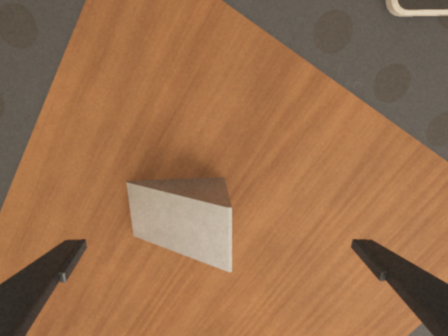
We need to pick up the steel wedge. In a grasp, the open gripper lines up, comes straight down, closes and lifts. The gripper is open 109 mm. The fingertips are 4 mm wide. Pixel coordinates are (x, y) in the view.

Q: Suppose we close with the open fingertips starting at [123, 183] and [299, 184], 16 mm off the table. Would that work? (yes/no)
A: no
